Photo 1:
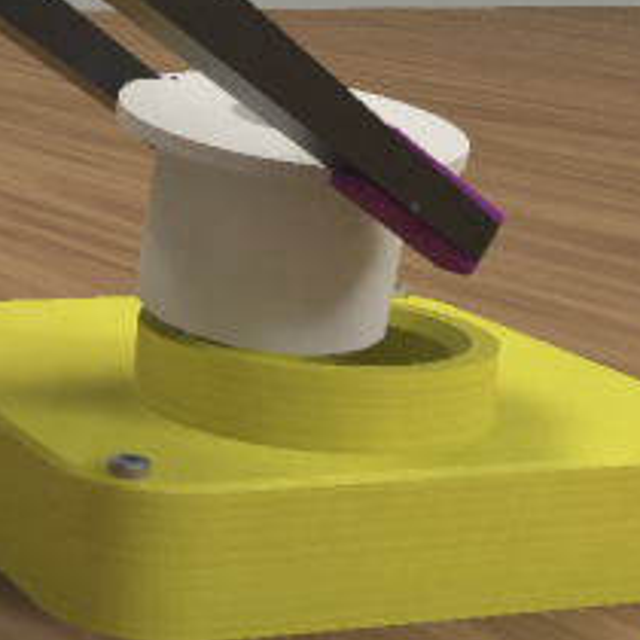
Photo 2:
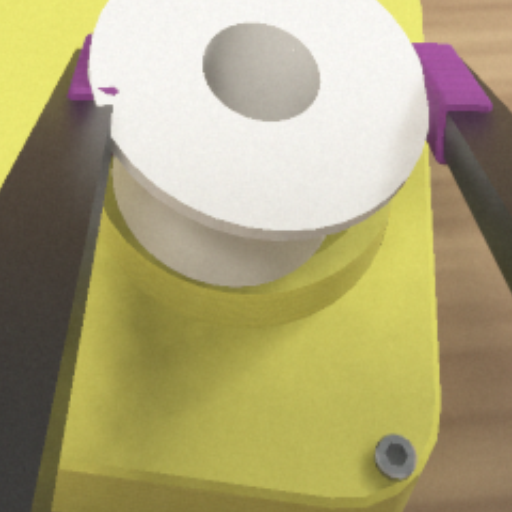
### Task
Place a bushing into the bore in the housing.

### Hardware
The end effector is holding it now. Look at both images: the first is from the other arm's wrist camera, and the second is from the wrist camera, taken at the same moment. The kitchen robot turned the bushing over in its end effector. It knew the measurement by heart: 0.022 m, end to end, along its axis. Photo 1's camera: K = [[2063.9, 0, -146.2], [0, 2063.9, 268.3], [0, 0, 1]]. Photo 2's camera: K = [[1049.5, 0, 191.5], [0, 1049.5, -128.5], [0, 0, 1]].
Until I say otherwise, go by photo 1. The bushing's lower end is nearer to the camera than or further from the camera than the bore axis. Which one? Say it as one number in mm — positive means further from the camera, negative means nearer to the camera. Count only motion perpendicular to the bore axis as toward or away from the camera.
-1.5

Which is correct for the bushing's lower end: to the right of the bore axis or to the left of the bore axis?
Left

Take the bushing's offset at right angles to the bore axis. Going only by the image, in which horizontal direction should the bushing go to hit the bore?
Rightward

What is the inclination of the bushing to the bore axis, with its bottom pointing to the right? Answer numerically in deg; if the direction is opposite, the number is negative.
-5

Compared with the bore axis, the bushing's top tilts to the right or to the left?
Right

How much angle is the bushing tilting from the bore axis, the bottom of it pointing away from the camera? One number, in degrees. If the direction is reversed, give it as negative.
6
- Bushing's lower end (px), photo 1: (259, 307)
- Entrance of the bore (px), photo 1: (316, 327)
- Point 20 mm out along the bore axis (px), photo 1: (332, 149)
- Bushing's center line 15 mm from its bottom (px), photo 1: (281, 177)
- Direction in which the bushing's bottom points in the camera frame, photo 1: [-0.10, 0.94, 0.33]
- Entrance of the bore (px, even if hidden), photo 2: (244, 144)
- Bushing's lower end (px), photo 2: (224, 176)
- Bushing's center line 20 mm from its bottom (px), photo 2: (258, 80)
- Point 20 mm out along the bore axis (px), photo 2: (254, 46)
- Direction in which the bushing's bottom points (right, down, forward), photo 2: [-0.16, 0.72, 0.67]
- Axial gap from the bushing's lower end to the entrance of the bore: 2.1 mm
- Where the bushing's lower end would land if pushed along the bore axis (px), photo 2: (224, 185)
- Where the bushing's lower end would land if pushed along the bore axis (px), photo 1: (257, 325)

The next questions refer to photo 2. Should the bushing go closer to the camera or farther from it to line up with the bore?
Farther

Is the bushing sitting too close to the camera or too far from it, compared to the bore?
Too close

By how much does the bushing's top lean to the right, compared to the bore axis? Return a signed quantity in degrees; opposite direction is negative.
8
